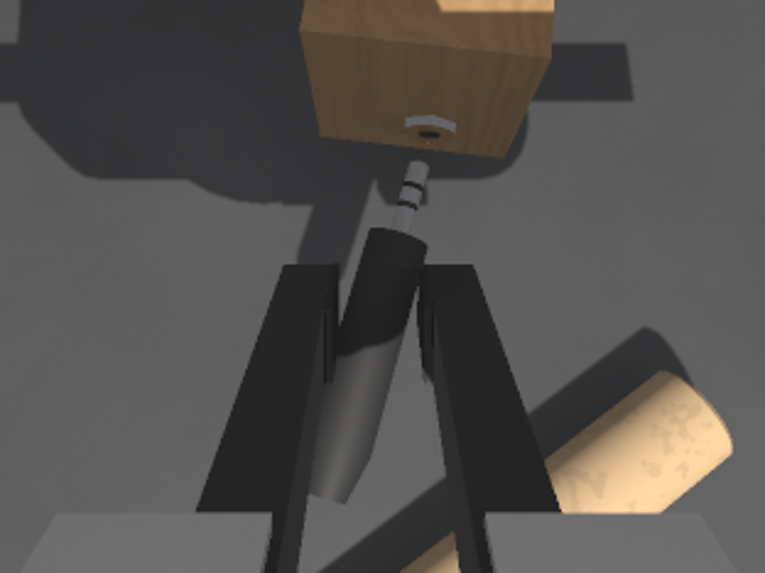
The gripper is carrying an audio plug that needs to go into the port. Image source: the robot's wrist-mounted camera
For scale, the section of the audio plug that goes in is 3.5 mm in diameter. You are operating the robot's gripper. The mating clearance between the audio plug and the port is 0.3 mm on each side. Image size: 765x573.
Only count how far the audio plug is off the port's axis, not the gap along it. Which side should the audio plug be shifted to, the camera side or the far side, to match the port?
The far side, 2.1 mm.

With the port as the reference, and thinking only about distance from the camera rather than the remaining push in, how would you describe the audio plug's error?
Closer to the camera than the target

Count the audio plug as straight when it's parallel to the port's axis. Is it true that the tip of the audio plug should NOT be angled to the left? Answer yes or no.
no

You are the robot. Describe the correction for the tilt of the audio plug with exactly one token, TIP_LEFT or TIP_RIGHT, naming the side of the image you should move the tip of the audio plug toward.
TIP_LEFT

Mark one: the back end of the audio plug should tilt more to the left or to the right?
right

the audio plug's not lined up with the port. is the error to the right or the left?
to the left

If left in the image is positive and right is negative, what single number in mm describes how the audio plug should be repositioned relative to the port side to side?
-1.0 mm

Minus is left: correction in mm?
1.0 mm
